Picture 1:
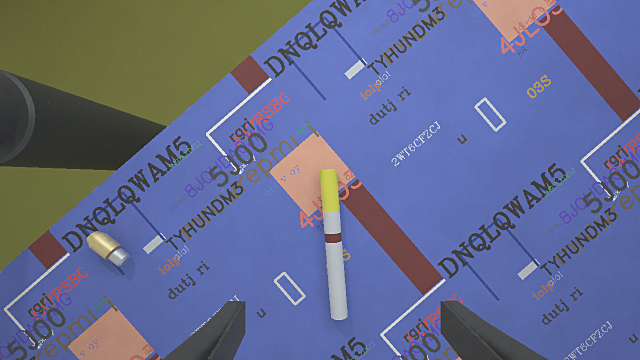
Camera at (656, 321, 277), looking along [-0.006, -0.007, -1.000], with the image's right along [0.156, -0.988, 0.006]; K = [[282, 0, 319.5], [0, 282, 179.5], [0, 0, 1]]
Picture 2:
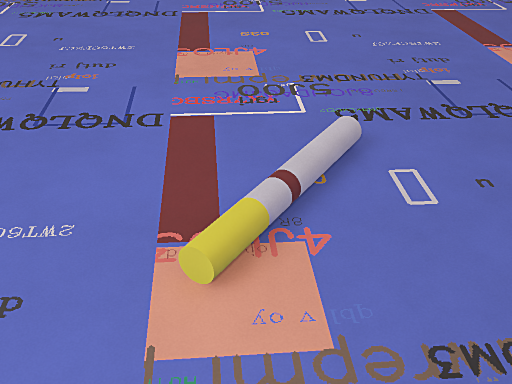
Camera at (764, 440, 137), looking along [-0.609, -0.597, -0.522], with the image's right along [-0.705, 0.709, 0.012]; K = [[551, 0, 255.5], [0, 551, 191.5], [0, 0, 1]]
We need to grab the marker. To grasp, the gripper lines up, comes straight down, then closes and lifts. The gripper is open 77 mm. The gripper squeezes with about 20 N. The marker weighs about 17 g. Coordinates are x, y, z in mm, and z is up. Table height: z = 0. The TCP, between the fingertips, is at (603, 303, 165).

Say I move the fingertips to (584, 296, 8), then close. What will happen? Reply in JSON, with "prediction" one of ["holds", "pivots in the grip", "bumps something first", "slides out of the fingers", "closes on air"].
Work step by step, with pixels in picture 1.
Open fingertips: (291, 256) and (372, 256)
Their height above the table: 8 mm
Way in: clear.
The fingers overlap it by 8 mm from their tips.
Width at the pads: 15 mm
Once gripped, the pads press on it about 5° from head-on.
Weight: about 17 g
Center of mass: (333, 242), 14 mm horizontally from the middle of where it's gripped
The pads can hold that.
Answer: {"prediction": "holds"}
